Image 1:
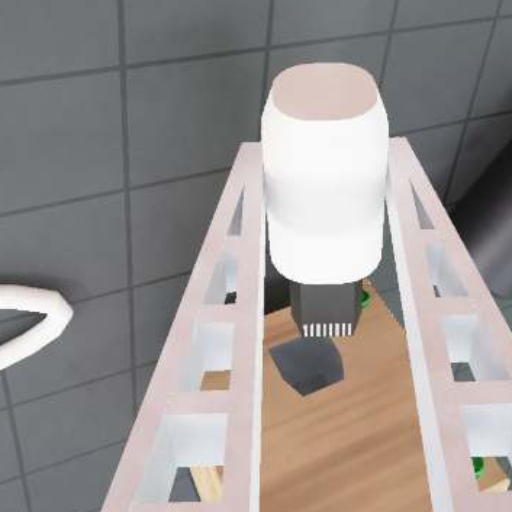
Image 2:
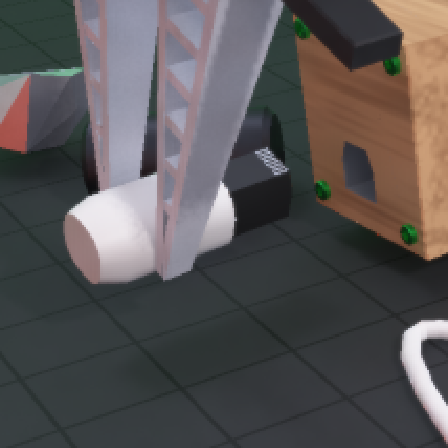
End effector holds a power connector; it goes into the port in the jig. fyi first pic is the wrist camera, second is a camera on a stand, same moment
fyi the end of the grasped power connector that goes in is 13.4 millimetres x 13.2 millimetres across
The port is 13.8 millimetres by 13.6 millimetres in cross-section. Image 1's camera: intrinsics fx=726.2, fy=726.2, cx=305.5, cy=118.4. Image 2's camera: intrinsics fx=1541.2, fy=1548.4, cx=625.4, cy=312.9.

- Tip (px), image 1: [326, 308]
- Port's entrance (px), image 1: [309, 362]
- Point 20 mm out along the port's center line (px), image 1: [311, 300]
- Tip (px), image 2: [276, 179]
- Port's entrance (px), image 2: [358, 171]
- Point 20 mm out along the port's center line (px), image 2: [289, 194]
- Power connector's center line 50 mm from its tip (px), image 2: [84, 247]
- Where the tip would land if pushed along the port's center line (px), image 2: [354, 153]
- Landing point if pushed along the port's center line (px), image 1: [322, 378]
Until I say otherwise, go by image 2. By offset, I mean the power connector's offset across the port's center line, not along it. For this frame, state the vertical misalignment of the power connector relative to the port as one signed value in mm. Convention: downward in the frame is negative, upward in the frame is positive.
+4.4 mm
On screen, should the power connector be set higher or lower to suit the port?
lower
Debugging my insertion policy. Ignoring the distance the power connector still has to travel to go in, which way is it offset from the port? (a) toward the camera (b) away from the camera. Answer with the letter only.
a
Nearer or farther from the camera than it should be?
nearer
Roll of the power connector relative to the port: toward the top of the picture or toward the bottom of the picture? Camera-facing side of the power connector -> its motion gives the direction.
Down
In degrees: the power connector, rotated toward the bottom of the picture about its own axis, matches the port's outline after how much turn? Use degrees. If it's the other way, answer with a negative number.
-24
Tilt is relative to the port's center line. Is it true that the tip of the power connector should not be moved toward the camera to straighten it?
No
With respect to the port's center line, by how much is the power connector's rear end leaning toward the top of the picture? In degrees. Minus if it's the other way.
-1
